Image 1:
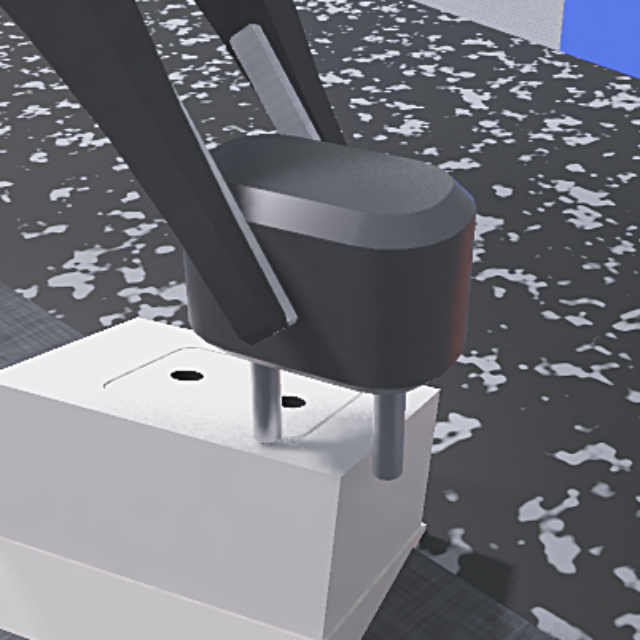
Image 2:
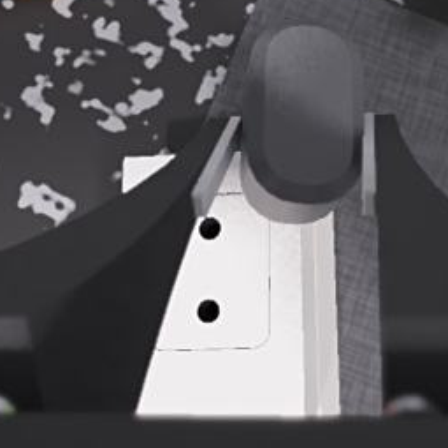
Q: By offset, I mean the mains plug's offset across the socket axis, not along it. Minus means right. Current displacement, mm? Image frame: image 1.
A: -14.4 mm
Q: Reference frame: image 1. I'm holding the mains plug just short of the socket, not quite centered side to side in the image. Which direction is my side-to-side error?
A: Rightward.
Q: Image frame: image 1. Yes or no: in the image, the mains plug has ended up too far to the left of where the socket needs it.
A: No
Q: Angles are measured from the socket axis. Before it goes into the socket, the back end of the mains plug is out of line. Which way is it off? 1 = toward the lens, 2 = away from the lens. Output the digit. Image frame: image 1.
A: 1
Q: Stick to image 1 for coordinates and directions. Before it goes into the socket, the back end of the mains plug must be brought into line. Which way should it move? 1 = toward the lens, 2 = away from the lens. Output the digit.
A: 2
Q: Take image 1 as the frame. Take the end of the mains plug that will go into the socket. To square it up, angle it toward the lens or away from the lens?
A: Toward the lens
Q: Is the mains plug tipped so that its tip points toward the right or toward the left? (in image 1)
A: Its tip points toward the right.
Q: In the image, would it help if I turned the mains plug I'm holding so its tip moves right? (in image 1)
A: No
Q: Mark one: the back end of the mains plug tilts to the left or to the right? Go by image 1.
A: left
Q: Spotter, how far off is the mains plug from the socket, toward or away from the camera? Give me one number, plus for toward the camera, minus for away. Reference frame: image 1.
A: +26.0 mm
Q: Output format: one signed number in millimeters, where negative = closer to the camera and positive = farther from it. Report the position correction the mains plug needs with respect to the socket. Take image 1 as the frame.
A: 26.0
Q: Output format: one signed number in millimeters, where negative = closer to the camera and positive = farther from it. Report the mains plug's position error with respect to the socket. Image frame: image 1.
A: -26.0
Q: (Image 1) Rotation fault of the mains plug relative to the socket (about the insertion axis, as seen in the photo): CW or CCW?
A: CW
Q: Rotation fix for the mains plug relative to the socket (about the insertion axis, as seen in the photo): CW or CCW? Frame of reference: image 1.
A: CCW
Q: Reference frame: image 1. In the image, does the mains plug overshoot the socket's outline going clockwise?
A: Yes.
